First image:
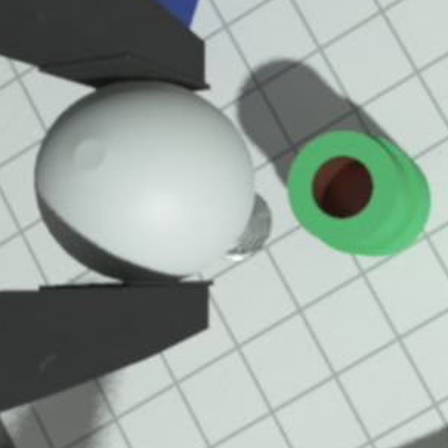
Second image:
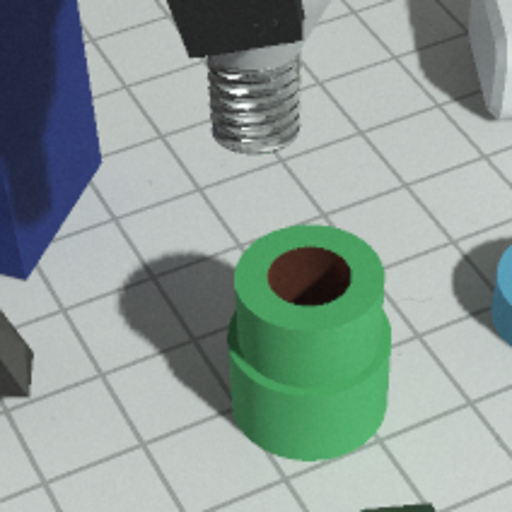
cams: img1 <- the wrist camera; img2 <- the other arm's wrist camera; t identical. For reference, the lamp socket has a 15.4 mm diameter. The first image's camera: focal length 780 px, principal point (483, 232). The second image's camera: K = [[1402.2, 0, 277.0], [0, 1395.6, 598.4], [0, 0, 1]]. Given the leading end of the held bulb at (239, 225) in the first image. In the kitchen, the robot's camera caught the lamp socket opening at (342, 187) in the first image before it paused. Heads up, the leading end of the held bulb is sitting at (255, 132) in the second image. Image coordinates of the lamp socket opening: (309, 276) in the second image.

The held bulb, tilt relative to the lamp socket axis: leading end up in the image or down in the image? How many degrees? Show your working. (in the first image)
Leading end at (239, 225)
30 mm back along its center line: (155, 186)
If it were straight, that would be at (155, 210)
The difference has a component of 23.9 px up in the image
At about 6.68 px/mm, that's 23.9 / 6.68 = 3.6 mm
Its tail end leans asin(3.6 / 30) = 7° that way, so its leading end points down in the image
So: Down, 7°
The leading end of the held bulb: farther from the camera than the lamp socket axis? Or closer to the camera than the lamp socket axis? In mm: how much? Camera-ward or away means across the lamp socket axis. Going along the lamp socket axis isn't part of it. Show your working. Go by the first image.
The first image: leading end at (239, 225), lamp socket at (342, 187)
The second image: leading end at (255, 132), lamp socket at (309, 276)
Let g be the gap along the axis, d the offset away from the first image's camera, and s the offset downward in the first image
s ≈ 13.7 mm
In the first image it looks 14.8 mm out along the axis: 0.3 g + 0.95 d - 0.11 s = 14.8
In the second image it looks 21.6 mm out along the axis: 0.72 g + 0.22 d - 0.66 s = 21.6
Solving: g = 41.3 mm, d = 4.1 mm
So: Farther, 4.1 mm
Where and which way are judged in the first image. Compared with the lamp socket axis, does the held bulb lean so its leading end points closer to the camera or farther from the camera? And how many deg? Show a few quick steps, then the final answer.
Leading end at (239, 225)
30 mm back along its center line: (155, 186)
If it were straight, that would be at (155, 210)
The difference has a component of 7.6 px farther from the camera
At about 6.29 px/mm, that's 7.6 / 6.29 = 1.2 mm
Its tail end leans asin(1.2 / 30) = 2° that way, so its leading end points closer to the camera
So: Closer, 2°
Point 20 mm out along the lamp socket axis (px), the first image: (315, 176)
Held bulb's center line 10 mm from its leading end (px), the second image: (254, 70)
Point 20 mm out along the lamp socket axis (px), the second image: (309, 188)
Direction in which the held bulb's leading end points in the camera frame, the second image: [0.02, 0.65, 0.76]
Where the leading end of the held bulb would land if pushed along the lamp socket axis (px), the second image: (263, 322)
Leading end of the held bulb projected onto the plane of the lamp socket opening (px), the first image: (310, 237)
